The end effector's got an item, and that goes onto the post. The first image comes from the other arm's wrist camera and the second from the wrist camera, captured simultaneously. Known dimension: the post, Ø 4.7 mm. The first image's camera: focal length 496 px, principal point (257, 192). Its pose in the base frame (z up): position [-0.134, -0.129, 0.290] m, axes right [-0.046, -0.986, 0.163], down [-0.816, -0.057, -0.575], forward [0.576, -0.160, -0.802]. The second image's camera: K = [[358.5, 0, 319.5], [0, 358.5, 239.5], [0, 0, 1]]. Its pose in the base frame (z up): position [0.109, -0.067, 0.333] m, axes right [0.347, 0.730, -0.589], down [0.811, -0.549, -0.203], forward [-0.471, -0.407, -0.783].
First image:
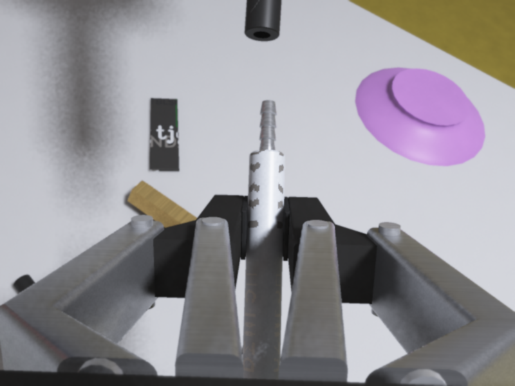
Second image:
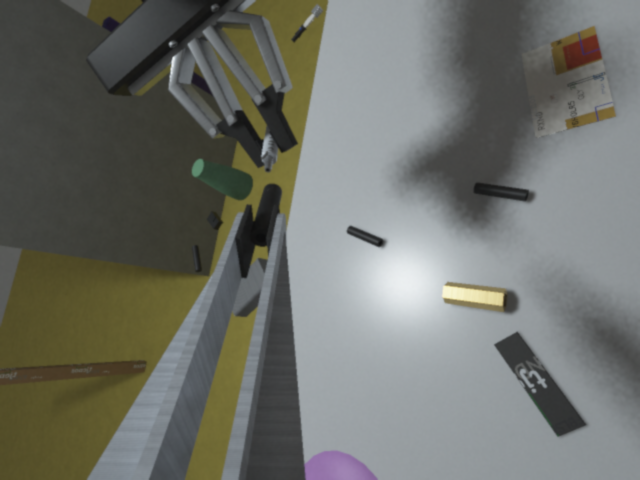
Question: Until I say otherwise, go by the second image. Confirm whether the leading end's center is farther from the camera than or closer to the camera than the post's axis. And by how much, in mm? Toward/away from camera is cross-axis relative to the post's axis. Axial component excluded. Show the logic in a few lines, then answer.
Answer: The second image: leading end at (272, 191), post at (267, 169)
The first image: leading end at (261, 34), post at (268, 102)
Let g be the gap along the axis, d the offset away from the second image's camera, and s the offset to the right in the second image
s ≈ 4.0 mm
In the second image it looks 11.0 mm out along the axis: 0.48 g + 0.87 d - 0.02 s = 11.0
In the first image it looks 19.2 mm out along the axis: 0.94 g - 0.25 d - 0.23 s = 19.2
Solving: g = 21.6 mm, d = 0.8 mm
Final answer: 0.8 mm farther
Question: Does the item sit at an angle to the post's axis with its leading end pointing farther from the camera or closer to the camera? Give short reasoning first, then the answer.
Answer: If it were straight, the item would be seen about 32° from end-on
It's seen about 30° from end-on
Its rear end leans 32 - 30 = 2° closer to the camera, so its leading end points farther from the camera
Final answer: farther
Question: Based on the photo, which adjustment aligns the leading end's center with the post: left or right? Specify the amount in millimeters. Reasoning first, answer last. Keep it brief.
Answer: Leading end at (272, 191), post at (267, 169)
Gap along the axis ≈ 21.6 mm
Pushed straight on, it lands at (274, 171)
Its miss has a component of 7.0 px right
Scale that way ≈ 1.72 px/mm
Offset = 7.0 / 1.72 = 4.1 mm
Final answer: 4.1 mm left
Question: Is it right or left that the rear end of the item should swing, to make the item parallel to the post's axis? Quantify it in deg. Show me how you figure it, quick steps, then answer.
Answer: Leading end at (272, 191)
30 mm back along its center line: (265, 222)
If it were straight, that would be at (269, 224)
The difference has a component of 5.0 px left
At about 2.12 px/mm, that's 5.0 / 2.12 = 2.4 mm
Its rear end leans asin(2.4 / 30) = 5° that way, so its leading end points right
Final answer: 5° right
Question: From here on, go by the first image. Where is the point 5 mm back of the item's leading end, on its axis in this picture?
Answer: (262, 18)
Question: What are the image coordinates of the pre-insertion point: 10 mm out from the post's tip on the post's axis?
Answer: (269, 68)
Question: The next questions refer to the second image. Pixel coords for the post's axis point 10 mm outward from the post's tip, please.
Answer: (266, 178)
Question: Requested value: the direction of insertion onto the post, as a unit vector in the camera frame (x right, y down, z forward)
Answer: [-0.05, -0.64, 0.77]
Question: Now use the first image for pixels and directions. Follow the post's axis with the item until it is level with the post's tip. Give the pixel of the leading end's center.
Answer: (259, 106)
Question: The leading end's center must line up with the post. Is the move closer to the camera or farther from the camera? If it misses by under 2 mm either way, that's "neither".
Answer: closer
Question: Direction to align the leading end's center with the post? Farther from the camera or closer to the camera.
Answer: closer
